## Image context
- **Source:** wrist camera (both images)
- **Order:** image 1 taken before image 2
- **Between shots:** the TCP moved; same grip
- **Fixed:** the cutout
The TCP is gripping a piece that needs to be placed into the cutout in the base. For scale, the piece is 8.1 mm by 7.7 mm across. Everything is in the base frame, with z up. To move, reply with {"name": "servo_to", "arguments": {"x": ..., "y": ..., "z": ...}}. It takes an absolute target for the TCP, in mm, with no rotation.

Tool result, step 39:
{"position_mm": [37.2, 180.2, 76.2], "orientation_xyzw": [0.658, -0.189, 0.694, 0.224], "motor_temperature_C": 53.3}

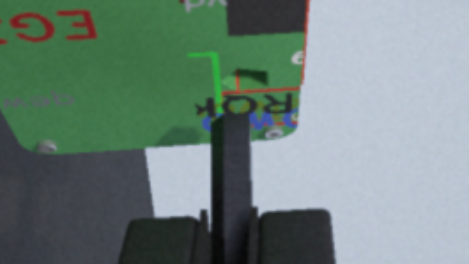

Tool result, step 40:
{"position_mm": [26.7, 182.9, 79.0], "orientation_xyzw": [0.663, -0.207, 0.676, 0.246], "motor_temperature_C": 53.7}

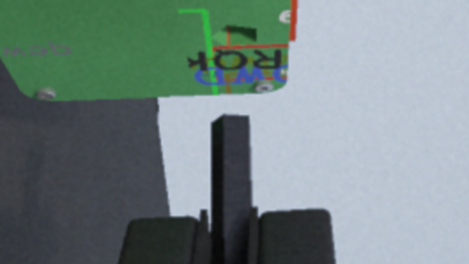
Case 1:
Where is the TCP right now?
[26.7, 182.9, 79.0]
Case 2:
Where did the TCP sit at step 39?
[37.2, 180.2, 76.2]
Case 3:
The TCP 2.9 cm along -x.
{"name": "servo_to", "arguments": {"x": -2.3, "y": 182.9, "z": 79.0}}
